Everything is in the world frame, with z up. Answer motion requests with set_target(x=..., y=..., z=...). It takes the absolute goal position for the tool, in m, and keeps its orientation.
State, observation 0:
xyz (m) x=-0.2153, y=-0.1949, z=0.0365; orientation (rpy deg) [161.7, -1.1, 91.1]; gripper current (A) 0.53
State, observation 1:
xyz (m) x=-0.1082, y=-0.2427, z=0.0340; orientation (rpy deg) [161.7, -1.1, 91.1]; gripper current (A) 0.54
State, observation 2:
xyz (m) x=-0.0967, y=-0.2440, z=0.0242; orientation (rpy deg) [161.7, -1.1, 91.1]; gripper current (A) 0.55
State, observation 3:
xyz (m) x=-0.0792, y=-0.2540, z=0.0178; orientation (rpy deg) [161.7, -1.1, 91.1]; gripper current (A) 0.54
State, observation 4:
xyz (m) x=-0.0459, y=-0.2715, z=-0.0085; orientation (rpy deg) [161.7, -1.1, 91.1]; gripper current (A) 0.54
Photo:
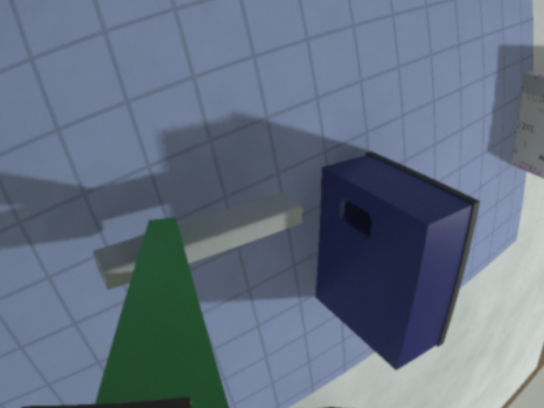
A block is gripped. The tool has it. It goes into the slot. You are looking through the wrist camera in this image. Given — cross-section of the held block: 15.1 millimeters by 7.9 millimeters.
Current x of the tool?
-0.0459 m
